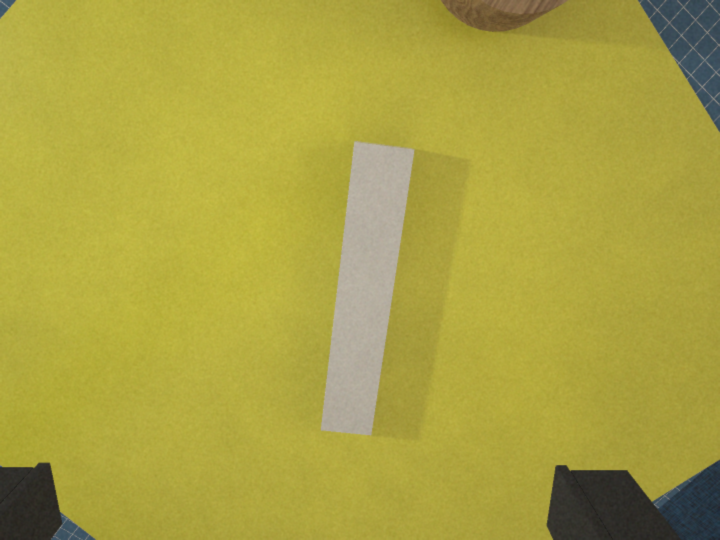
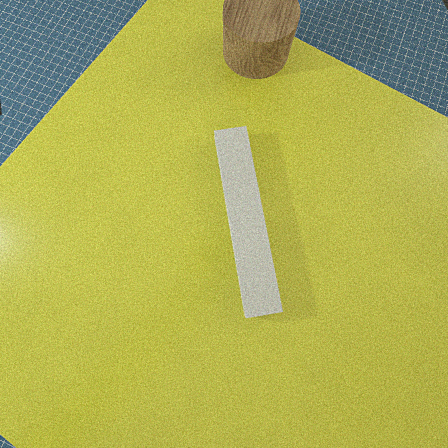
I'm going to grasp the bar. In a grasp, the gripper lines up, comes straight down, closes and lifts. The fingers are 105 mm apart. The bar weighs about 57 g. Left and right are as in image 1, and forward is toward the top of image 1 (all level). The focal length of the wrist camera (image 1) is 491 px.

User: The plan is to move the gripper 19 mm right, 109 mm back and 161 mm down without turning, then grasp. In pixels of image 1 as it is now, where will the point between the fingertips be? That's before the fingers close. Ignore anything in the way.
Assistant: (370, 448)

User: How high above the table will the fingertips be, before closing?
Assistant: 3 mm

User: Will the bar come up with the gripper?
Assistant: No

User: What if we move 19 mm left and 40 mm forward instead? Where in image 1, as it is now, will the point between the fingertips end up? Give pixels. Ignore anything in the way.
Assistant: (198, 318)
